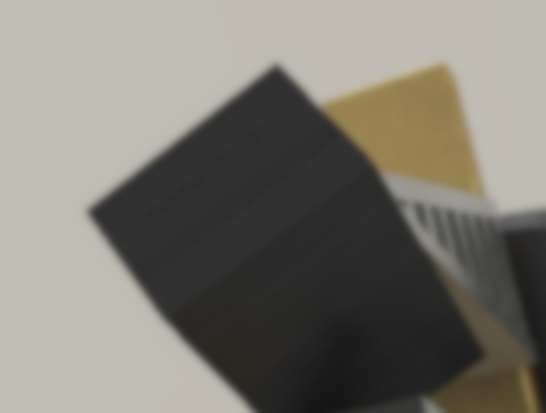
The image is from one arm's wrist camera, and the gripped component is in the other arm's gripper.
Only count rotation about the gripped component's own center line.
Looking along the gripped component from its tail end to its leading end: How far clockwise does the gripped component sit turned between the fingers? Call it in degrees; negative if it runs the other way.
26.3
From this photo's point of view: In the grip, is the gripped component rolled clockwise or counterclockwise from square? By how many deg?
26.3 degrees counterclockwise
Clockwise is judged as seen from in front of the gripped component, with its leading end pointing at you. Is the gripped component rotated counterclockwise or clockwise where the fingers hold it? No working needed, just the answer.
Counterclockwise
